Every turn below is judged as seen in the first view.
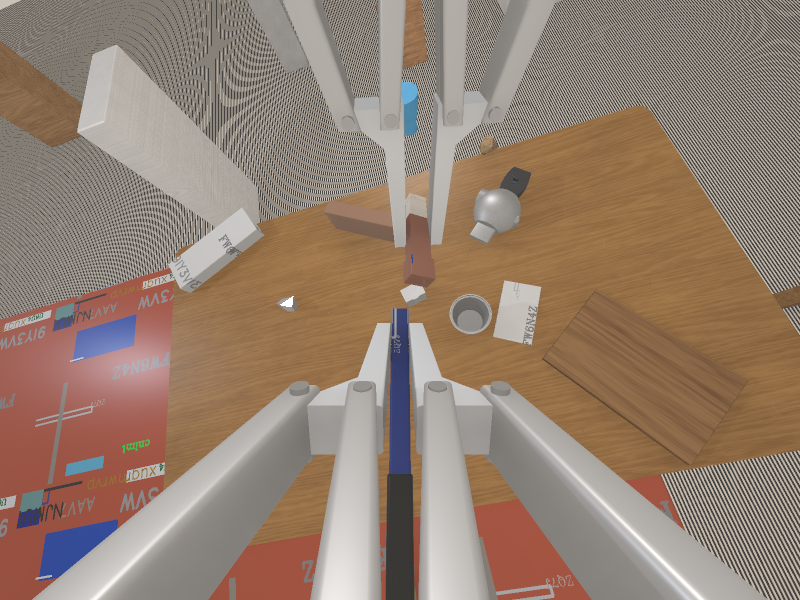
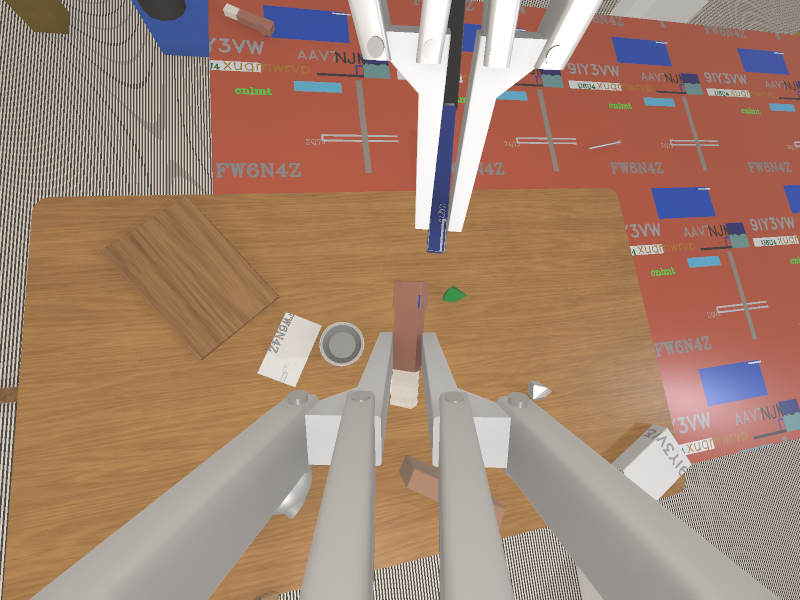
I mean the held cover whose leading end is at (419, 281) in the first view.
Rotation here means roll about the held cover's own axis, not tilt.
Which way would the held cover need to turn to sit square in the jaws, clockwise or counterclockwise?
Counterclockwise
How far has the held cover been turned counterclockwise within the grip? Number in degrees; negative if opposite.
-24
